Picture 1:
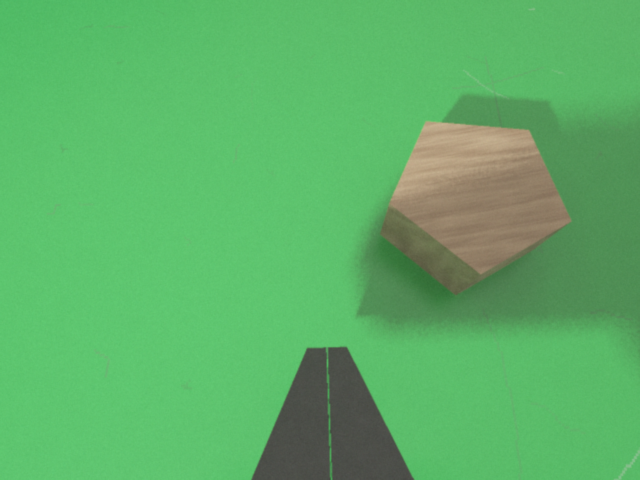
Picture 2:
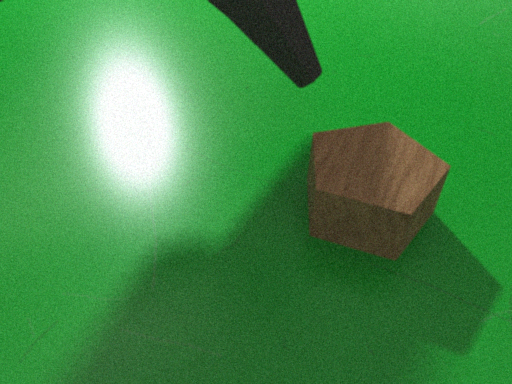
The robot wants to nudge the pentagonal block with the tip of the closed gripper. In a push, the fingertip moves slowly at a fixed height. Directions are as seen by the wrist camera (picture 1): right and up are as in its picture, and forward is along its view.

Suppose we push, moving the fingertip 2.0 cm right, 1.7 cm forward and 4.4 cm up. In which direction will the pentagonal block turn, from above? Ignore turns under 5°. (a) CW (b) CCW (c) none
a

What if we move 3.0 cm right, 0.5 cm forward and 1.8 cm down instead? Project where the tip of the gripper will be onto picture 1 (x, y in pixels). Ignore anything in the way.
[436, 419]
